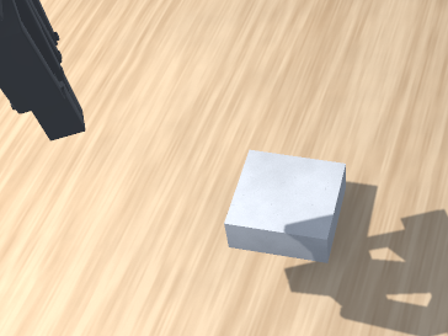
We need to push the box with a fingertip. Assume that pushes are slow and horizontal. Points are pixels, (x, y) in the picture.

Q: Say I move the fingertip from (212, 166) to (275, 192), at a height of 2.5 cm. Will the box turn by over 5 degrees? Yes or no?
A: No
